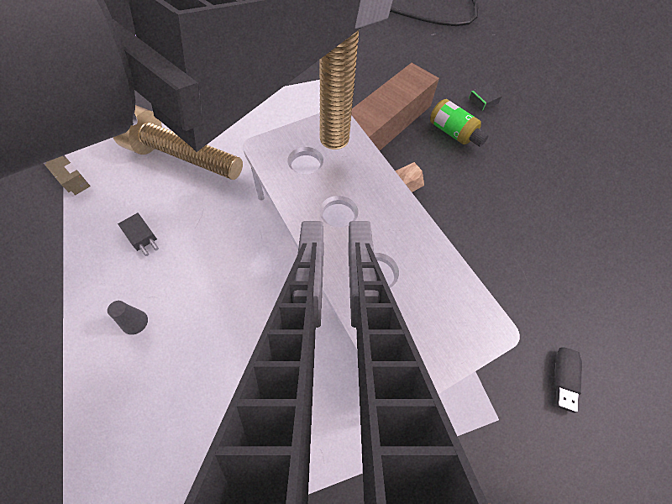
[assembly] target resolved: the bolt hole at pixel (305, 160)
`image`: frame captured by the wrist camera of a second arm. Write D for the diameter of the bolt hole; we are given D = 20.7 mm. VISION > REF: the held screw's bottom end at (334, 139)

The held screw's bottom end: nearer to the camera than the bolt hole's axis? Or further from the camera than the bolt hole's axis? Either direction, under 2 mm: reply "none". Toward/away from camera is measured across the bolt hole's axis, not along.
further
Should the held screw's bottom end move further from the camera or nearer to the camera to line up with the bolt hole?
nearer
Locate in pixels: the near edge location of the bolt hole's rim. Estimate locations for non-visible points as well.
(305, 171)
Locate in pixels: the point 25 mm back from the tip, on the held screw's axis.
(335, 108)
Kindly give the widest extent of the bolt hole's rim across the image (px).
30
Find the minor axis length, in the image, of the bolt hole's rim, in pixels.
23
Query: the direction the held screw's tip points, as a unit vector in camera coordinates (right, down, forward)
[-0.04, 0.48, 0.88]
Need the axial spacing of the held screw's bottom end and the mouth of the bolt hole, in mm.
17
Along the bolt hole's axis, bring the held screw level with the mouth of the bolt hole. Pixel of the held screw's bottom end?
(333, 156)
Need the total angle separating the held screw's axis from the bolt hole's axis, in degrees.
0
